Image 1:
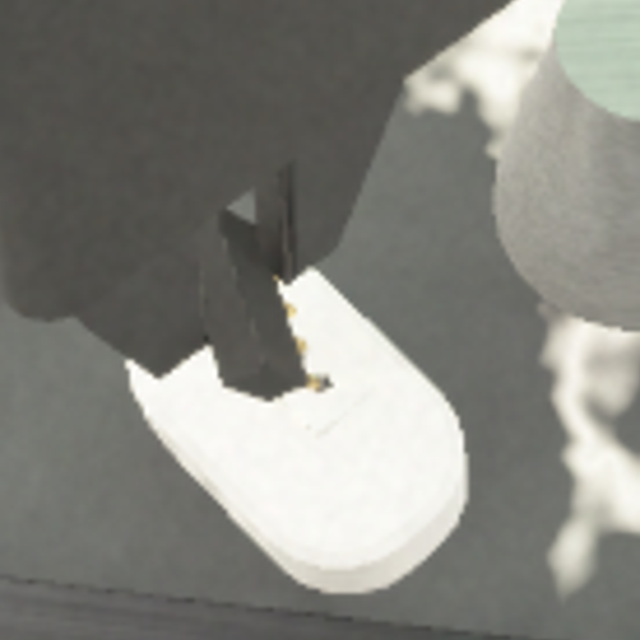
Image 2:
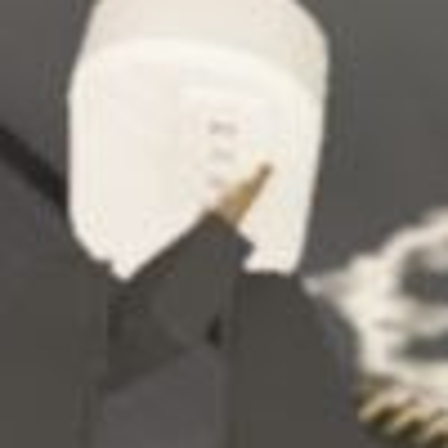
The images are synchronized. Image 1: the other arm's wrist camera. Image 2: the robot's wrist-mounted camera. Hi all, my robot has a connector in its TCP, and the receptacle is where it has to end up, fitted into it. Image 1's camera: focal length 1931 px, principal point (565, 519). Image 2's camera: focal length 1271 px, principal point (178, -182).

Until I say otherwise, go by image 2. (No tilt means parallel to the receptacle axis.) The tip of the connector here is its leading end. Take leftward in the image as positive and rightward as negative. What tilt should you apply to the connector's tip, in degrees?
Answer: 21.2°
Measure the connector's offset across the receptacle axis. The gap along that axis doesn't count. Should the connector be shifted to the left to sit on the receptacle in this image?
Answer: Yes
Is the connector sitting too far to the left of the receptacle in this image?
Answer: No
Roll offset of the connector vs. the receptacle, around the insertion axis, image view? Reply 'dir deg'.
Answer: cw 26.3
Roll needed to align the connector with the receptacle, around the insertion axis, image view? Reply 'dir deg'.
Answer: ccw 26.3
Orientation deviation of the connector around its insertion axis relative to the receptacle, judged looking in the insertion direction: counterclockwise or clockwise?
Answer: clockwise
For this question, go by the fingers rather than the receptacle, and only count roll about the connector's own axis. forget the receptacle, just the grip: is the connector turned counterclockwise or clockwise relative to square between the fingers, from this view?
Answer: clockwise
